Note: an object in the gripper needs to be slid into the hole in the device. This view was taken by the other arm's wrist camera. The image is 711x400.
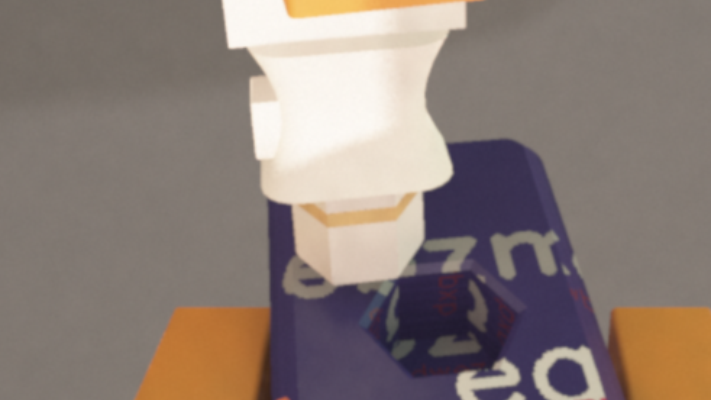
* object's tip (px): [361, 250]
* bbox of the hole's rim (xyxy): [371, 265, 515, 371]
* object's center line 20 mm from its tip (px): [347, 47]
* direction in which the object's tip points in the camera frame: [0.03, 0.91, 0.41]
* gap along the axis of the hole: 2.0 mm
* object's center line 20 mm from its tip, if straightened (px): [354, 67]
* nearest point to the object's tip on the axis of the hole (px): [443, 299]
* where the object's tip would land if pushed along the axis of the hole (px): [361, 266]
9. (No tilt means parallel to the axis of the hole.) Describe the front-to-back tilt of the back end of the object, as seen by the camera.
Leaning away from the camera
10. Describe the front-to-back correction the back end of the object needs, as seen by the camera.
Leaning toward the camera
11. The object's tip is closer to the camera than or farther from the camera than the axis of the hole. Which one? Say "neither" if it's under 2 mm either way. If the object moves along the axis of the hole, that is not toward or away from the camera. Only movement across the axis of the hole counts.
farther
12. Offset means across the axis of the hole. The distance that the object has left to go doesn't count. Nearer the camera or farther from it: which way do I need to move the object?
Nearer the camera.
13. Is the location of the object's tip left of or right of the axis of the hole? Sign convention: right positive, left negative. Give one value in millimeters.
-7.2
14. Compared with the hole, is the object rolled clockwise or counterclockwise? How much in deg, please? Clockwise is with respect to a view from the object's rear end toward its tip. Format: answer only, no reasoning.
counterclockwise, 1°
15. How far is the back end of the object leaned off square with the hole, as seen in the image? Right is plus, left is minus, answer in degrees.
-2°
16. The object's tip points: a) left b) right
b
